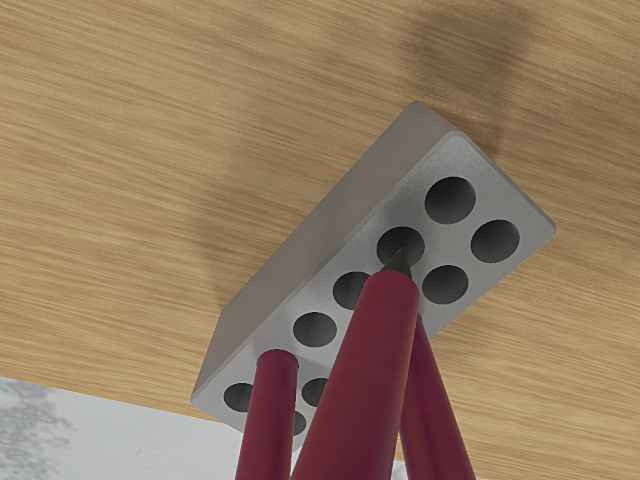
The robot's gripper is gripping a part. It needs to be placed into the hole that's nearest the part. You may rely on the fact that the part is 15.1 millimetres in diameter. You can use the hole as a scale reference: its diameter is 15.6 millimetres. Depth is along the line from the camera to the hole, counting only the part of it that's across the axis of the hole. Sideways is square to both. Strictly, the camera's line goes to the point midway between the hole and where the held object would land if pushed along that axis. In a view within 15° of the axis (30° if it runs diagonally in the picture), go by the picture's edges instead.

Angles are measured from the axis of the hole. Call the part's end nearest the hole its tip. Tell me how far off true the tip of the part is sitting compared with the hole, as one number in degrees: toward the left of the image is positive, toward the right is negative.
-16°
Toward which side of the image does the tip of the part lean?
Right
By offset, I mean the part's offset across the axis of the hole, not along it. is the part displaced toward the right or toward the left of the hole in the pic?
toward the right
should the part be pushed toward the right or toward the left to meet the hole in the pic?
toward the left
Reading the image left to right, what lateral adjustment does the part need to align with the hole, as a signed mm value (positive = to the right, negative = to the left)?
-0.9 mm
